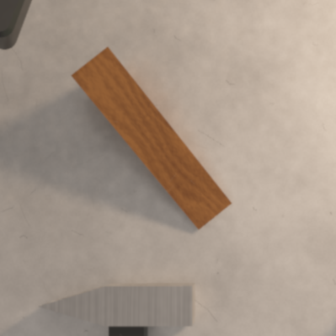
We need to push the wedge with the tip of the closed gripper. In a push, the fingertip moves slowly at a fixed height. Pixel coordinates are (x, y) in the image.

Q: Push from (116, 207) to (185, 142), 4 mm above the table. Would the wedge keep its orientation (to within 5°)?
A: No
